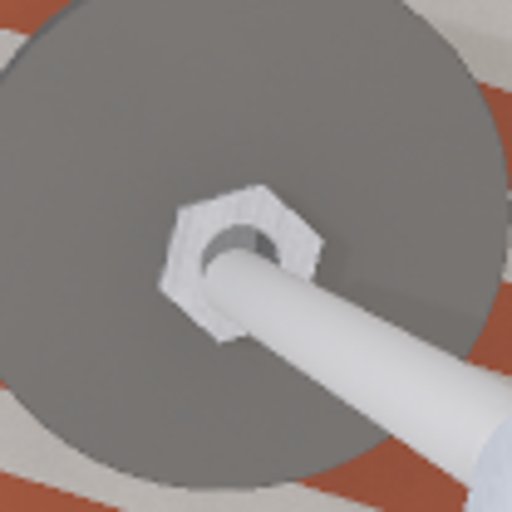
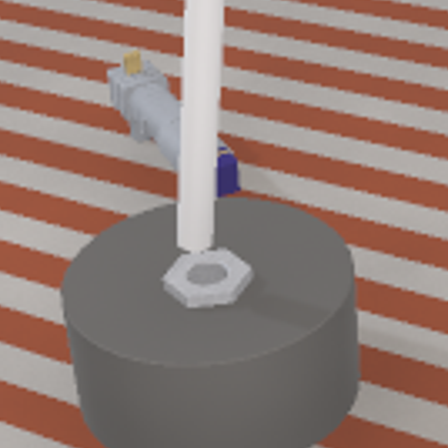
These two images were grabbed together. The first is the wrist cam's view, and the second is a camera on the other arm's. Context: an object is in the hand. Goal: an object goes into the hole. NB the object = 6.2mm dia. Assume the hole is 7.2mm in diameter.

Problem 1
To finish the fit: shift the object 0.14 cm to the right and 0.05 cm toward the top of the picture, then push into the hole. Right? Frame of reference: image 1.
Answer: Not yet. Swing the object's back end 8 degrees to the left, pivoting on its tip. Then make that move, and slide it straight in.
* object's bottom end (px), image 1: (236, 282)
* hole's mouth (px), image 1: (240, 264)
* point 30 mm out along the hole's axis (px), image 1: (302, 332)
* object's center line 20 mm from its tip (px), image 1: (311, 328)
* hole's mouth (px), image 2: (207, 272)
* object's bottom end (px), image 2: (194, 241)
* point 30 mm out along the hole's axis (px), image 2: (189, 122)
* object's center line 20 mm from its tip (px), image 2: (198, 142)
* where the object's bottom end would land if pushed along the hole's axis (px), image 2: (198, 273)
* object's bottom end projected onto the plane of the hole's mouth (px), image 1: (225, 269)

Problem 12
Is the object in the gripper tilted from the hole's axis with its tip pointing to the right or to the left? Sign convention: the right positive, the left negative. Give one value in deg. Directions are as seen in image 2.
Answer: -8

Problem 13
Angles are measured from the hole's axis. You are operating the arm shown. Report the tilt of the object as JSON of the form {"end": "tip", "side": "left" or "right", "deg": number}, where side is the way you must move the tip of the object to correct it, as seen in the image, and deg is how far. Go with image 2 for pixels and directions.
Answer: {"end": "tip", "side": "right", "deg": 8}
